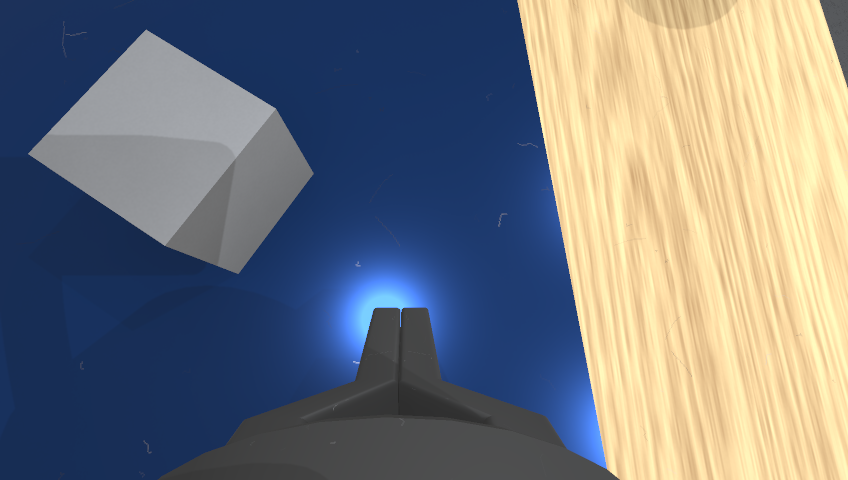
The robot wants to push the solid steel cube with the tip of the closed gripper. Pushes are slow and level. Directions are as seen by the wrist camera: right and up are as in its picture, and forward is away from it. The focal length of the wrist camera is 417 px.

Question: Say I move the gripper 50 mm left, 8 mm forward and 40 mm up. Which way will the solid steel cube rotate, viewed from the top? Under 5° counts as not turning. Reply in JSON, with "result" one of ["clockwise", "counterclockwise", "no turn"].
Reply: {"result": "no turn"}

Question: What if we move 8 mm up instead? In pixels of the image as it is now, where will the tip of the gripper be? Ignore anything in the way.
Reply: (401, 306)

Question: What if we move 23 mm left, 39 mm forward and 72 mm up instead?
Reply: (342, 111)

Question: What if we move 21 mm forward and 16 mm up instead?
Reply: (404, 270)
